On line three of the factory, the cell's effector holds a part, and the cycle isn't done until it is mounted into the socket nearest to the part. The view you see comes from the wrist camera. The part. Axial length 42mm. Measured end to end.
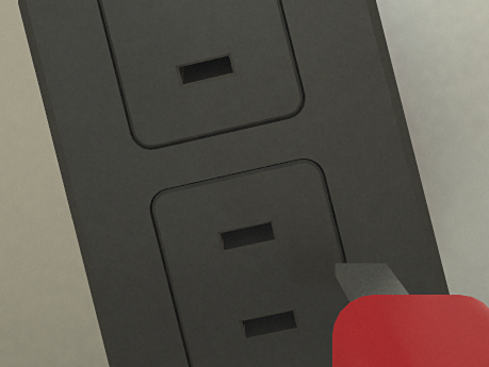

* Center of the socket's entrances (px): [258, 281]
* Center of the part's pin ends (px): [359, 319]
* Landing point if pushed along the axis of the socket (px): [343, 282]
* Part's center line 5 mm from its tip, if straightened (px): [370, 345]

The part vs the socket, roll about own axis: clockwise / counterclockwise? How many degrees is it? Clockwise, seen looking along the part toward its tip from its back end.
Clockwise, 14°

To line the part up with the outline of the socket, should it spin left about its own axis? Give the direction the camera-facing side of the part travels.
Yes

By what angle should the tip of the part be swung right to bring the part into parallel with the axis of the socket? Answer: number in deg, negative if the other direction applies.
+4

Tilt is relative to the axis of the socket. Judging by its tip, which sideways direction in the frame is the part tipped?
Left
